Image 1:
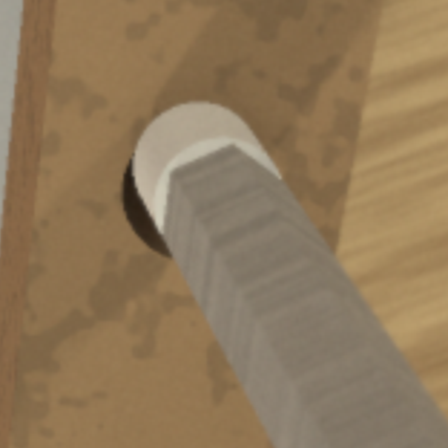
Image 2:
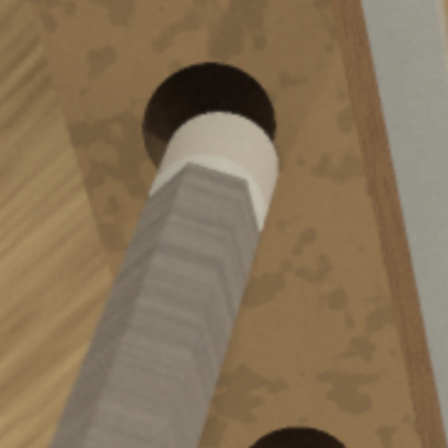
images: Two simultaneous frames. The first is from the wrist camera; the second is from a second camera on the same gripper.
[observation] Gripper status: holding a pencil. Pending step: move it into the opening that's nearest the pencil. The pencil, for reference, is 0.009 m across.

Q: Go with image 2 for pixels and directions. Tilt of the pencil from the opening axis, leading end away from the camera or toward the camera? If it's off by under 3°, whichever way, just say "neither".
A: Toward
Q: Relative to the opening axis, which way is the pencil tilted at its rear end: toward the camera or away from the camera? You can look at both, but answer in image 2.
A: Away
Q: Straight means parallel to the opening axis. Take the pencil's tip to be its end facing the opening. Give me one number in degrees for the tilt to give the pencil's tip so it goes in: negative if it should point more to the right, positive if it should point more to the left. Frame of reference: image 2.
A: +6°
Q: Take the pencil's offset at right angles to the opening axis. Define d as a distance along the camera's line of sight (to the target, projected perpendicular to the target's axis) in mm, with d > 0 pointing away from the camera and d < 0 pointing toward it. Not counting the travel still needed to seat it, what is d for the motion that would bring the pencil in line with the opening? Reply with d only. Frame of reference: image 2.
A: -2.3
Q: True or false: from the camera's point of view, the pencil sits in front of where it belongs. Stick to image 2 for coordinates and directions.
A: False
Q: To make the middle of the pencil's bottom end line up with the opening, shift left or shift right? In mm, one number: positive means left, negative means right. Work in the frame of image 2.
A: 1.4
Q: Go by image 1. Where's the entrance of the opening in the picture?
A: (195, 193)
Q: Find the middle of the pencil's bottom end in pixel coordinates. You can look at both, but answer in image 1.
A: (194, 160)
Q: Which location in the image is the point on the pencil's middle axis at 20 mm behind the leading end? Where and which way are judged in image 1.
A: (261, 271)
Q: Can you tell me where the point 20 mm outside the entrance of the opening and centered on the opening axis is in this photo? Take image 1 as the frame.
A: (222, 311)
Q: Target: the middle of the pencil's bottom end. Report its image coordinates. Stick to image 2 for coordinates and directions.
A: (222, 161)
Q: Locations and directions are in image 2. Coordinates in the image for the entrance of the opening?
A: (208, 128)
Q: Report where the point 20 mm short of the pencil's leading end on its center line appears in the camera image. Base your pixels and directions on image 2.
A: (178, 289)
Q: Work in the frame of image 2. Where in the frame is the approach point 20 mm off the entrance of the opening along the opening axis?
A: (195, 240)
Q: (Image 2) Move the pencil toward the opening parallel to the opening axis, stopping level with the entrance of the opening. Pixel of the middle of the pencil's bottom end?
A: (223, 158)
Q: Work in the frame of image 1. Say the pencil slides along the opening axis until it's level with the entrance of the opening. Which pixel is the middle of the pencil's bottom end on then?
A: (193, 157)
